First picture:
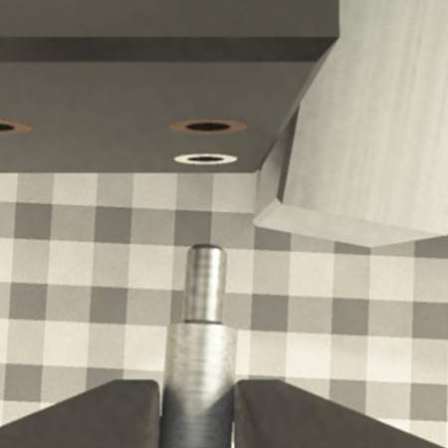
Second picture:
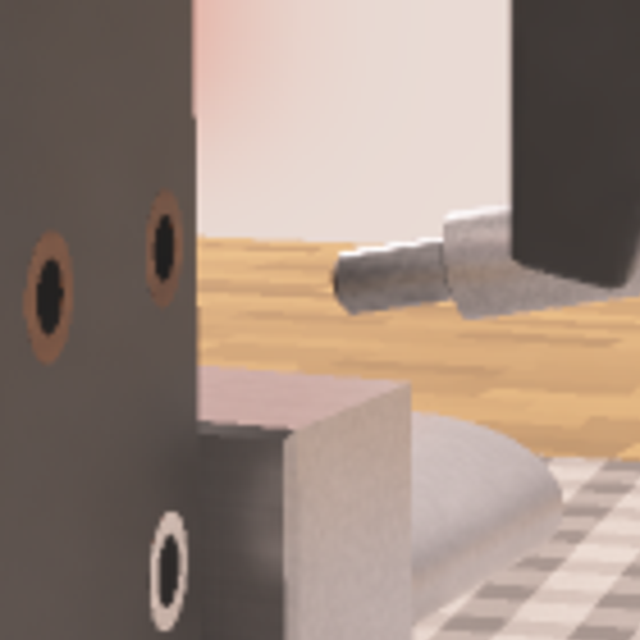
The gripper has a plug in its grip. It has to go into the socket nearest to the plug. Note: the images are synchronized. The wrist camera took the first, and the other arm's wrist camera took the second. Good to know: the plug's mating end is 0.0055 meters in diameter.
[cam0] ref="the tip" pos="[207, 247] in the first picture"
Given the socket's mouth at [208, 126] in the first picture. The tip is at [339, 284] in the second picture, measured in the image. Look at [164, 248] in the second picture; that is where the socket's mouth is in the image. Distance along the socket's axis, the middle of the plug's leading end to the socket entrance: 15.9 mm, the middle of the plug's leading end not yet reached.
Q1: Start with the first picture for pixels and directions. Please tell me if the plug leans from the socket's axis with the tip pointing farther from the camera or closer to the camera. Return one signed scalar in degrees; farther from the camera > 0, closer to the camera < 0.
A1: 11

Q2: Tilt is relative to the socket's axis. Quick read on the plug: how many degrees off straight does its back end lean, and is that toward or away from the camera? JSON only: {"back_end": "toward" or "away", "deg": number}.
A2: {"back_end": "toward", "deg": 11}

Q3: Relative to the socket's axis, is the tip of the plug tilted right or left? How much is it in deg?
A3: right, 3°

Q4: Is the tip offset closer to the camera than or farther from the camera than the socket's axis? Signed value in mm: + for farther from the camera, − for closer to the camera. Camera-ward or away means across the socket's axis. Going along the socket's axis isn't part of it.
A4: 3
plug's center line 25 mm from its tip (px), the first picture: [195, 438]
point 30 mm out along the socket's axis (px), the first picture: [208, 354]
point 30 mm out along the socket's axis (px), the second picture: [501, 258]
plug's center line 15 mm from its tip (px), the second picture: [506, 259]
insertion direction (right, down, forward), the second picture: [-0.96, -0.01, 0.29]
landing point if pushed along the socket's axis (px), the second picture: [164, 279]
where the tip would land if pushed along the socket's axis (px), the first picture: [207, 130]
